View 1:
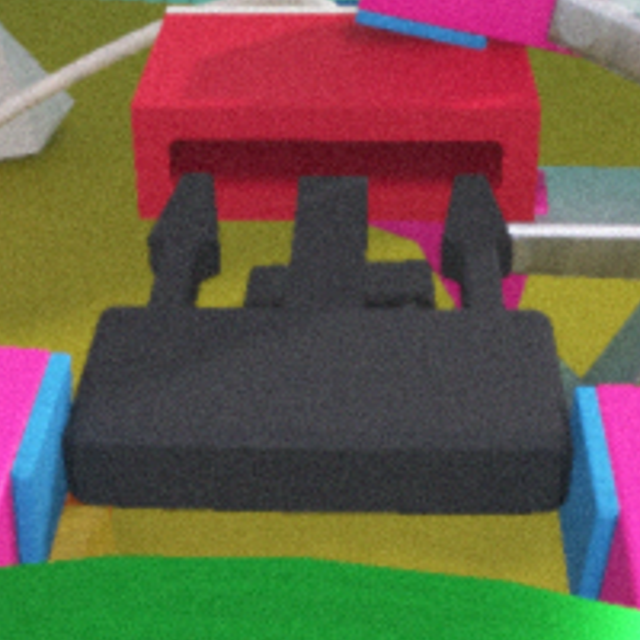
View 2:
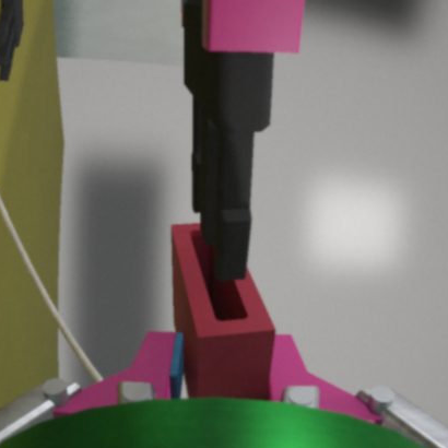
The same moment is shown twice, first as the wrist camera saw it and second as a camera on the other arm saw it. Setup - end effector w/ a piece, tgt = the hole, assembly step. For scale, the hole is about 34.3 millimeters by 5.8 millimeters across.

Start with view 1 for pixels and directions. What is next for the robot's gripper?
It's lined up and straight, so push it straight in.
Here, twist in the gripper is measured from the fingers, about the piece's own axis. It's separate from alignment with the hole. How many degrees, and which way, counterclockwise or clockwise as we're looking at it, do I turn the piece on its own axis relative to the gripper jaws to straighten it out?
4 degrees clockwise
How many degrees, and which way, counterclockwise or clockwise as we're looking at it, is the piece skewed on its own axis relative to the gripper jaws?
4 degrees counterclockwise
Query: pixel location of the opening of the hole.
(335, 165)
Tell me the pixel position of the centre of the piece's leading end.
(333, 196)
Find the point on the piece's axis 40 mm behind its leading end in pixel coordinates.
(317, 448)
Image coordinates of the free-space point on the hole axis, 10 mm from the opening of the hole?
(332, 212)
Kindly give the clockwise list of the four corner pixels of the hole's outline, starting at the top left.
(167, 139), (503, 140), (501, 191), (171, 189)
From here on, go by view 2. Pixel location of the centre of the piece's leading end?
(215, 238)
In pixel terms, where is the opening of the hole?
(214, 268)
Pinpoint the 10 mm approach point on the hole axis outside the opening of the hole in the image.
(215, 222)
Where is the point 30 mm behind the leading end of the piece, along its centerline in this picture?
(219, 80)
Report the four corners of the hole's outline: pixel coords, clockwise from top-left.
(188, 230), (213, 228), (249, 318), (216, 321)
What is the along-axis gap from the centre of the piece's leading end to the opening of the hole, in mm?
7 mm
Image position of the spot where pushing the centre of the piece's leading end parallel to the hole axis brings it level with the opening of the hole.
(214, 268)
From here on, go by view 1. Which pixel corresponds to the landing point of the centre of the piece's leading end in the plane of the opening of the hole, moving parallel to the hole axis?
(335, 165)
